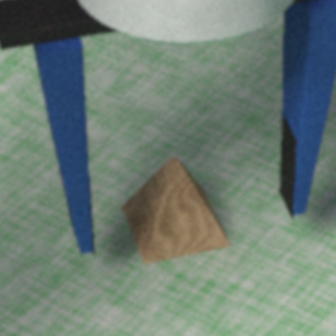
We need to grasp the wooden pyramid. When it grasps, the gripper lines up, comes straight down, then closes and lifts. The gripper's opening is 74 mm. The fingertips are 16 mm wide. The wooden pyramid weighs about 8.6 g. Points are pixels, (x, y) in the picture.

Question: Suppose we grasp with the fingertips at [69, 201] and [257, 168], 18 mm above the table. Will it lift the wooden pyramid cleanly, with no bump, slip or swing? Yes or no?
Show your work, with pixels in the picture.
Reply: Way in: clear.
The fingers overlap it by 15 mm from their tips.
Width at the pads: 16 mm
Once gripped, the pads press on it about 25° from head-on.
Weight: about 8.6 g
Center of mass: [174, 208], 3 mm horizontally from the middle of where it's gripped
The pads can hold that.
Answer: Yes
